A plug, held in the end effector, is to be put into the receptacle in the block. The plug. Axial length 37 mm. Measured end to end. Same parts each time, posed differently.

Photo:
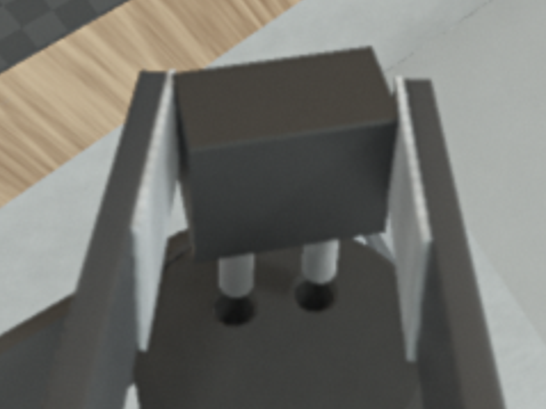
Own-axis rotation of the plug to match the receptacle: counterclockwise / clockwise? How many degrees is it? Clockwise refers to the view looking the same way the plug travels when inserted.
0°
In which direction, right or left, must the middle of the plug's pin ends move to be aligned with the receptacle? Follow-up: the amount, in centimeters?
0.0 cm
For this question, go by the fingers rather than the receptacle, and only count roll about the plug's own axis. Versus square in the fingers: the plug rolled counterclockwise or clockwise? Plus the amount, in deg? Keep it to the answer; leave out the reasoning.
14° counterclockwise
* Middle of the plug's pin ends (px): (277, 276)
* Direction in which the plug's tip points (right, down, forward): [-0.01, 0.69, 0.73]

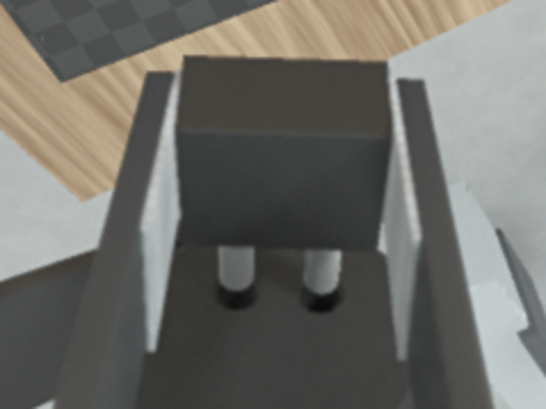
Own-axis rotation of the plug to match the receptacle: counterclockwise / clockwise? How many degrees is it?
0°
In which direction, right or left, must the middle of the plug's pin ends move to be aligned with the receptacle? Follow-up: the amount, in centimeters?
0.0 cm
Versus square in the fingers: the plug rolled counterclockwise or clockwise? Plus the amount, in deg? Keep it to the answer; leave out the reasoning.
0°
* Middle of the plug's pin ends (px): (278, 278)
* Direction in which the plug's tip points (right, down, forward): [0.00, 0.70, 0.72]

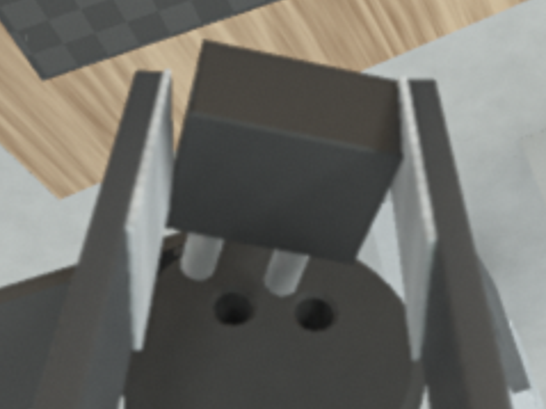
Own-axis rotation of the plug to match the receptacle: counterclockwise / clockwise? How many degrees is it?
2° counterclockwise
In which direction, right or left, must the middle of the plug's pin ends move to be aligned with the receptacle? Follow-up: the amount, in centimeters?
0.5 cm right
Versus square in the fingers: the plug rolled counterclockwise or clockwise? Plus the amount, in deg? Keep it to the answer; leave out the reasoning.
2° clockwise
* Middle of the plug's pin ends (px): (239, 273)
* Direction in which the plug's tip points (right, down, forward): [-0.21, 0.67, 0.71]

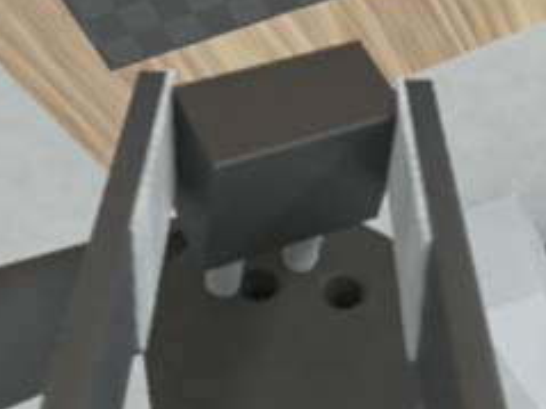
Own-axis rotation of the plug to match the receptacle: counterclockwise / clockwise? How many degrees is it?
30° clockwise
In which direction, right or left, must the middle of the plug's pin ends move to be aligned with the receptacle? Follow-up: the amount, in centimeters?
0.6 cm right
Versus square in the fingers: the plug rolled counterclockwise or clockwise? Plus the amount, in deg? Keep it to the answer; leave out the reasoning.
26° counterclockwise
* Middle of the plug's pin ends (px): (261, 269)
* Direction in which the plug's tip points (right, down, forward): [-0.09, 0.65, 0.75]

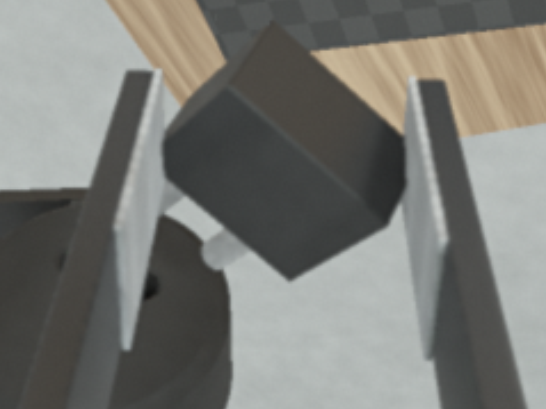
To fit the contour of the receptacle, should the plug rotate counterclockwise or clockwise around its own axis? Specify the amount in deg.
0°
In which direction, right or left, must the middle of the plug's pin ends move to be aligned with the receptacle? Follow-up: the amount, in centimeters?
1.2 cm left
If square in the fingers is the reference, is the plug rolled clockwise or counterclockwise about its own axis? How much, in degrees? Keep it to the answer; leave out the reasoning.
26° clockwise
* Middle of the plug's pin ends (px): (184, 227)
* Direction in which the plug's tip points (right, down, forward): [-0.52, 0.42, 0.74]

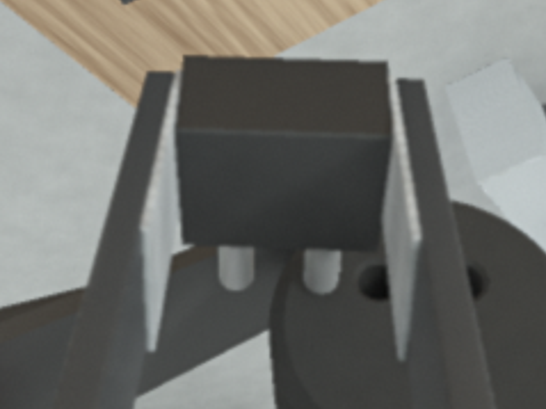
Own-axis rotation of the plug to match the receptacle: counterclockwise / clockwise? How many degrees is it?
0°
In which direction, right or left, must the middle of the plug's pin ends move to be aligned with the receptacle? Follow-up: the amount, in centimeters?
2.0 cm right
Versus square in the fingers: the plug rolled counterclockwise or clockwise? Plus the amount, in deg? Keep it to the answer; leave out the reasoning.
0°
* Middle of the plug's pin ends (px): (278, 278)
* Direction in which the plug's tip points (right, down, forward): [0.00, 0.70, 0.72]

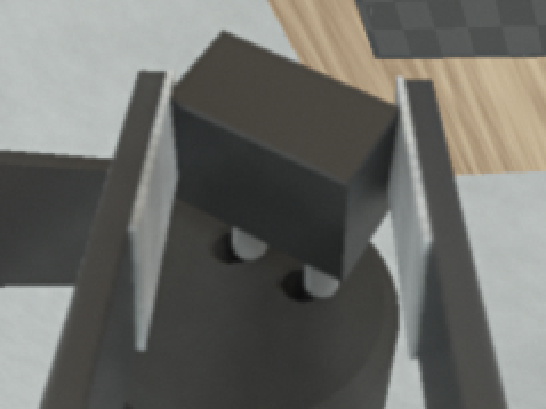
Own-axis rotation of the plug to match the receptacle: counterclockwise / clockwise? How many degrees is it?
1° clockwise
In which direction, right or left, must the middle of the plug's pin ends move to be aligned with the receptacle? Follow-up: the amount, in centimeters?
0.3 cm left
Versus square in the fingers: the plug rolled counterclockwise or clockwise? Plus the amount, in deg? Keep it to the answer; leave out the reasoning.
30° clockwise
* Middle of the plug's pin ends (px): (285, 263)
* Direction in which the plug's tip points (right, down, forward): [0.03, 0.62, 0.78]
